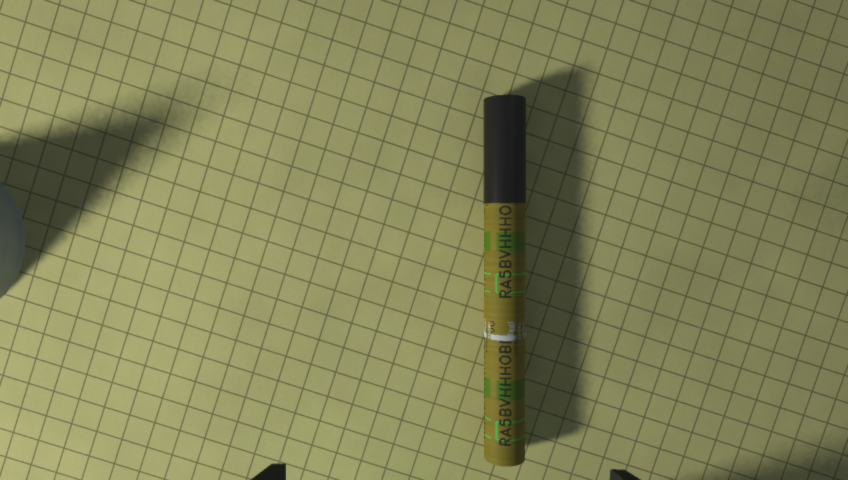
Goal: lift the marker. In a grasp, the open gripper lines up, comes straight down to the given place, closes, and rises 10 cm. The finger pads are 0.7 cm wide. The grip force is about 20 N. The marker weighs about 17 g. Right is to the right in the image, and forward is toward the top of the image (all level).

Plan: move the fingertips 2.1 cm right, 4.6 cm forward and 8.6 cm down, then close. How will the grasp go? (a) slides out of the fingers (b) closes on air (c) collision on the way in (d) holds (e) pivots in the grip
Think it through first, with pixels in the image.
Open fingertips: (389, 255) and (586, 260)
Their height above the table: 0.7 cm
Way in: clear.
The fingers overlap it by 0.9 cm from their tips.
Width at the pads: 1.5 cm
Once gripped, the pads press on it head-on.
Weight: about 17 g
Center of mass: (504, 279), 0.8 cm horizontally from the middle of where it's gripped
The pads can hold that.
Answer: d
